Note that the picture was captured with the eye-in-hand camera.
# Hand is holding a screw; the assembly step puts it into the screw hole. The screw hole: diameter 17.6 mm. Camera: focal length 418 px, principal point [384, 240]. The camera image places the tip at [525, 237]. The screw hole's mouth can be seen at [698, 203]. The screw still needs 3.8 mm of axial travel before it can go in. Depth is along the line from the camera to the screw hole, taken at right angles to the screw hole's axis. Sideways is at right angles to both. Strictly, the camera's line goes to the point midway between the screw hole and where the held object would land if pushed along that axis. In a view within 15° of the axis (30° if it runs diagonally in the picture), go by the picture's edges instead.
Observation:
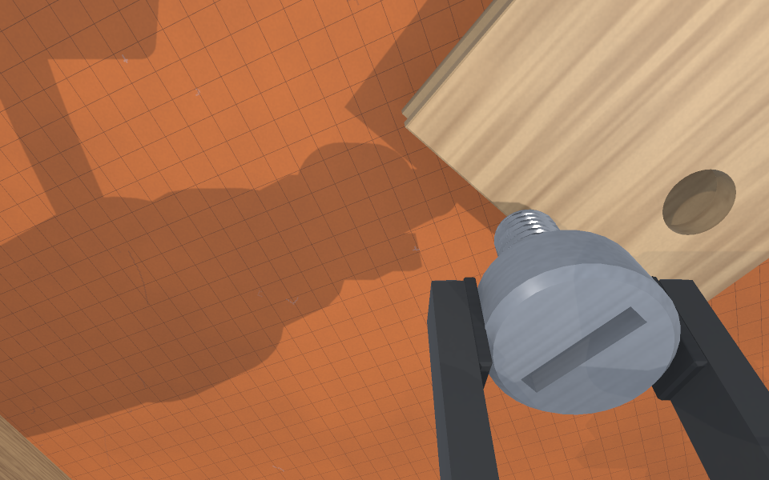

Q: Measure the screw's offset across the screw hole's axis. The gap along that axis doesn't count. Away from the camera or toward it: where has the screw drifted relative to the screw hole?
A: Toward it

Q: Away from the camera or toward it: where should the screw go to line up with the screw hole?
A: Away from it

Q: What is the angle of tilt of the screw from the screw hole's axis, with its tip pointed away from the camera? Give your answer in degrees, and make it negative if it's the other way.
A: 4.4

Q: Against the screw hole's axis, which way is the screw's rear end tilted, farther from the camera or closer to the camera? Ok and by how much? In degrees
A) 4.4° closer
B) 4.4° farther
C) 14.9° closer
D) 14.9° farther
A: A
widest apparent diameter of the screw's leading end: 60 px
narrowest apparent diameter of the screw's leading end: 51 px
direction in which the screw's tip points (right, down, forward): [0.10, -0.43, 0.90]
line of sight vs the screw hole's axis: 41.1°
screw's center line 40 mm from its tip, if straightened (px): [597, 339]
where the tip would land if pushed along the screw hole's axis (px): [520, 231]
